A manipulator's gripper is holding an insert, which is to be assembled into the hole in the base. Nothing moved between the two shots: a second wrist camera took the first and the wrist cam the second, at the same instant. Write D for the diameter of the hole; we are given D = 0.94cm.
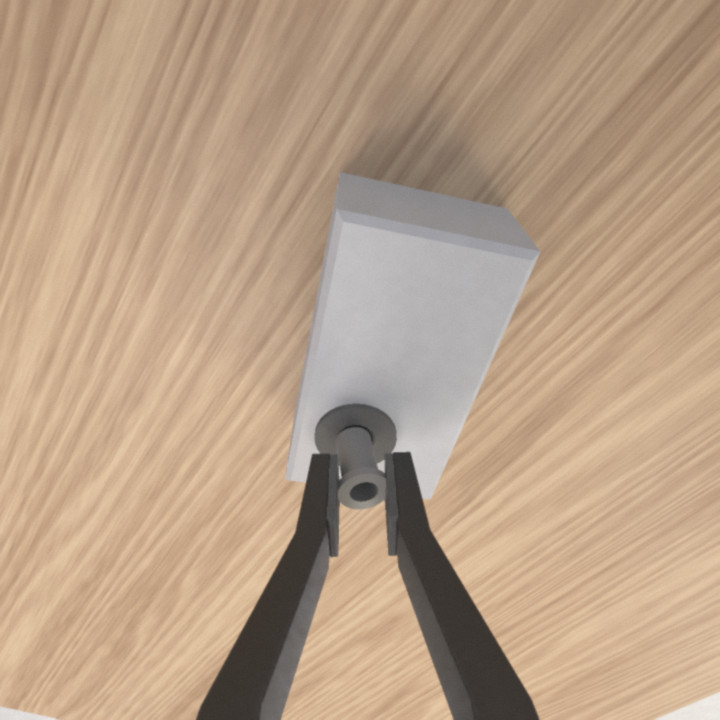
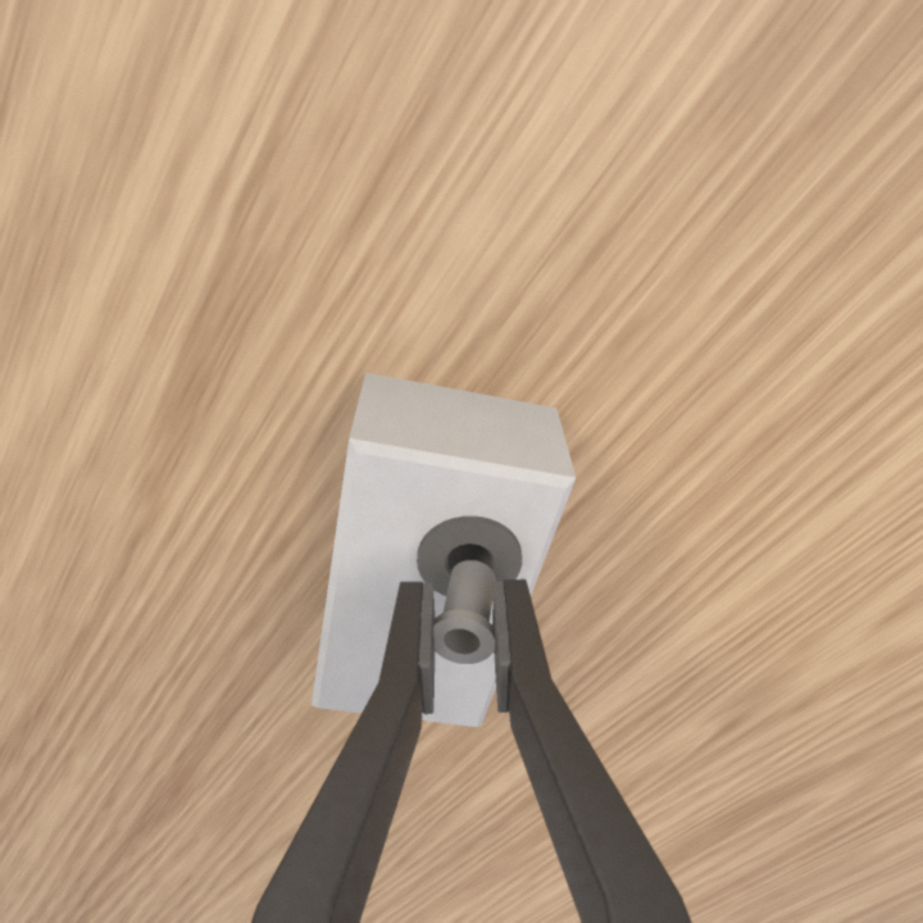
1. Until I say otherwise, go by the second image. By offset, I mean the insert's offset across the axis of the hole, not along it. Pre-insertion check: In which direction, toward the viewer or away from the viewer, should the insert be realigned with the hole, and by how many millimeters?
Toward the viewer, 2.0 mm
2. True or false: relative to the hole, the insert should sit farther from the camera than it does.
False
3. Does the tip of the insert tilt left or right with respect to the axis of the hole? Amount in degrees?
9° right
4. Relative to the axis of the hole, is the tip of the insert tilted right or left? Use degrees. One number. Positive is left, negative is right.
-9
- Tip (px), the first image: [352, 440]
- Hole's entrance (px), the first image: [355, 439]
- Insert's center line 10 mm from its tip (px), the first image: [359, 468]
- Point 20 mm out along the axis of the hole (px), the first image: [356, 498]
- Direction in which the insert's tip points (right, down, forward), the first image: [-0.16, -0.57, 0.80]
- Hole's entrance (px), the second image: [469, 562]
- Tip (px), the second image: [473, 577]
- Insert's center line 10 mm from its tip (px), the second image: [467, 612]
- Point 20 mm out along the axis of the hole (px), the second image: [472, 636]
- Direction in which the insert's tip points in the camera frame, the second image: [0.14, -0.54, 0.83]
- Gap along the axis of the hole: 2.4 mm
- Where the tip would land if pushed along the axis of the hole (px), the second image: [473, 569]
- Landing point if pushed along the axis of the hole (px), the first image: [352, 434]
